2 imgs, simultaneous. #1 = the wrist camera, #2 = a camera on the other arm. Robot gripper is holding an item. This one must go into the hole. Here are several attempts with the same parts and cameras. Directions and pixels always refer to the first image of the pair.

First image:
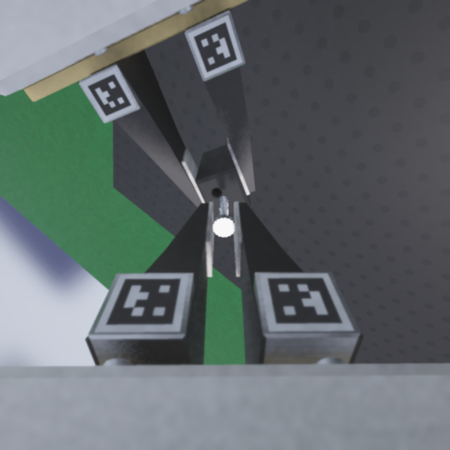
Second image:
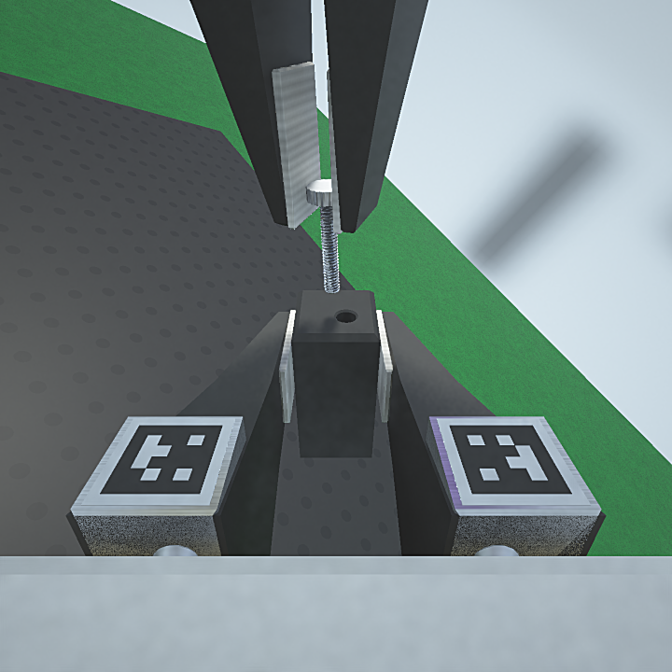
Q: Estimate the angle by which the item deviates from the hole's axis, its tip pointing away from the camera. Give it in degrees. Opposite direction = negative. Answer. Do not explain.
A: +0.9

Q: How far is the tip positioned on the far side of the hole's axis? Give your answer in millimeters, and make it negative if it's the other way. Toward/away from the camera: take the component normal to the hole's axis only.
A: 0

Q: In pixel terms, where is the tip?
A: (223, 199)

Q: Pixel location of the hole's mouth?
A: (216, 193)

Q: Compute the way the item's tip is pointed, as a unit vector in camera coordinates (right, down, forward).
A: [-0.01, -0.52, 0.85]

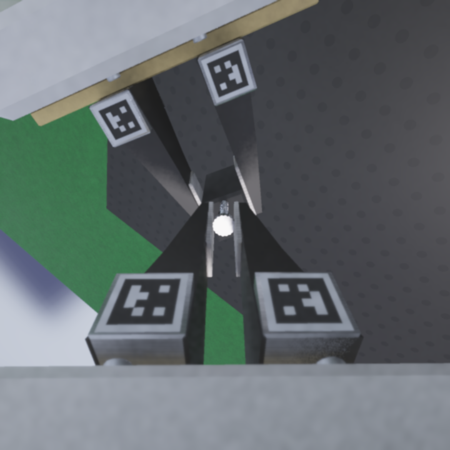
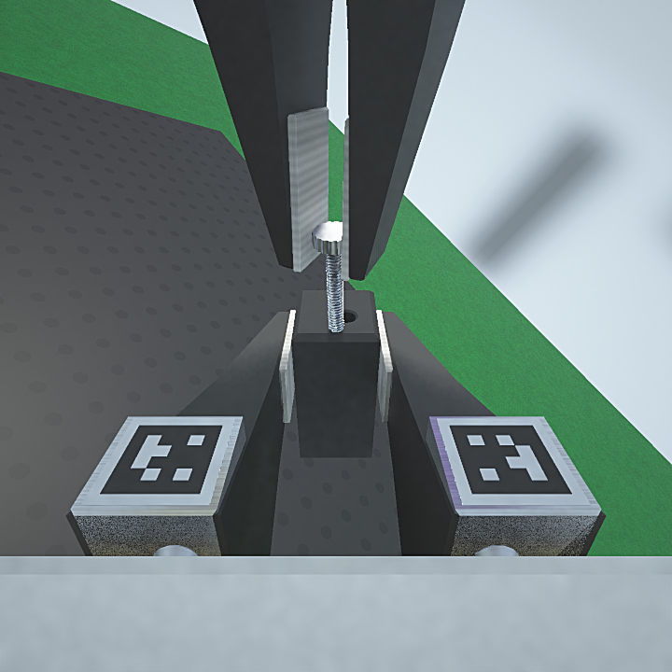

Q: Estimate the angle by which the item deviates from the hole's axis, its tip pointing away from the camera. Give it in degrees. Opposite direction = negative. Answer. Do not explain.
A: +3.9

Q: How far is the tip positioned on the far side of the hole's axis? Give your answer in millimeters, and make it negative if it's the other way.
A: -7

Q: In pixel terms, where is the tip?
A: (224, 203)

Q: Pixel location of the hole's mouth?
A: (223, 215)

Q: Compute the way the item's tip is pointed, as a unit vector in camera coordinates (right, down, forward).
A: [0.00, -0.42, 0.91]

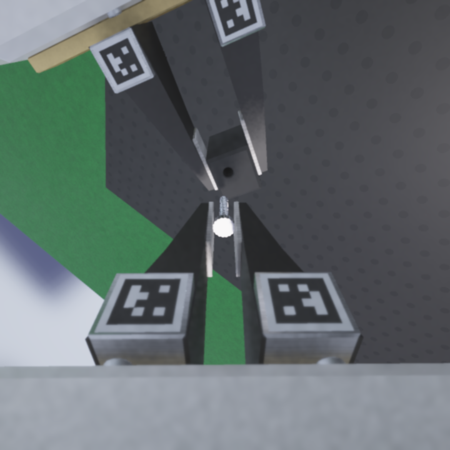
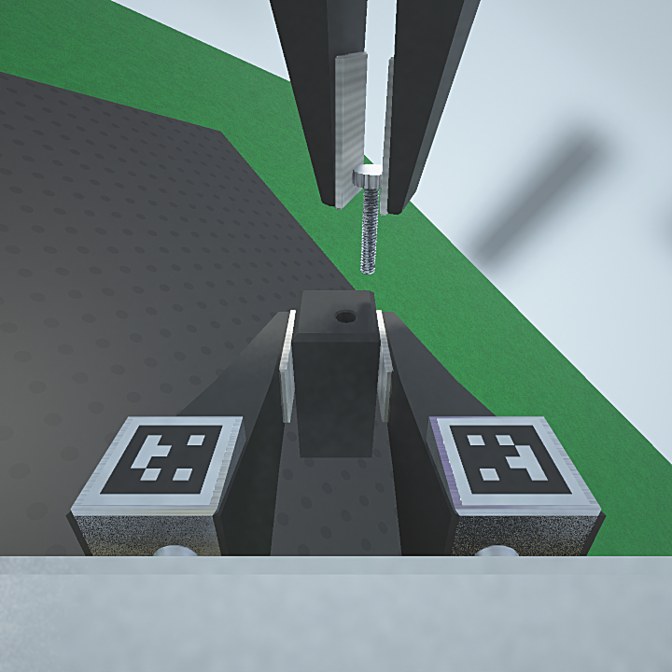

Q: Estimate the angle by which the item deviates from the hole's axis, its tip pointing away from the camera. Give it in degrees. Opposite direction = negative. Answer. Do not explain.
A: 0.0

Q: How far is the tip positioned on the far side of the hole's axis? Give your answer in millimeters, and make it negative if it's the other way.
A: +11

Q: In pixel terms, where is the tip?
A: (223, 199)

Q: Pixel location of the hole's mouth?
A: (228, 172)

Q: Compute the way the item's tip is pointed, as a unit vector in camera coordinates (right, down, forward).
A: [-0.01, -0.52, 0.85]

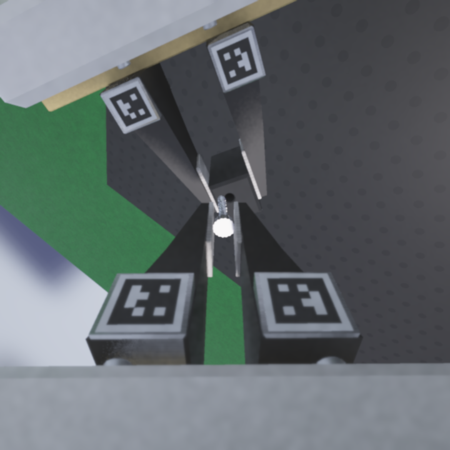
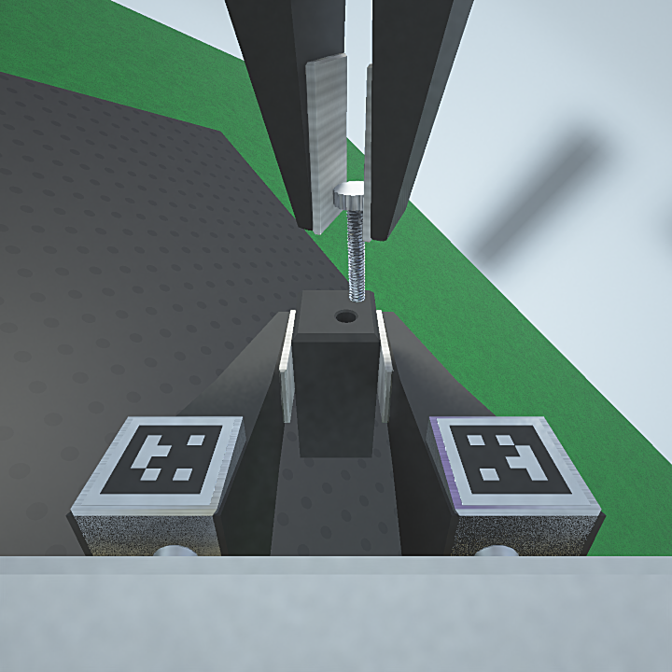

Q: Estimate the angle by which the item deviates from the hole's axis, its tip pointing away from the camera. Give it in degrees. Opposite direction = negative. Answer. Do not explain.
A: +1.1

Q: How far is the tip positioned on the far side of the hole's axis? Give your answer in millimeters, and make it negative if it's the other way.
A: -4

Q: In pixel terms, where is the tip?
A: (221, 198)

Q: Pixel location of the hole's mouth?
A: (229, 197)

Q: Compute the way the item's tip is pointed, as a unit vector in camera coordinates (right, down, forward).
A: [-0.05, -0.54, 0.84]
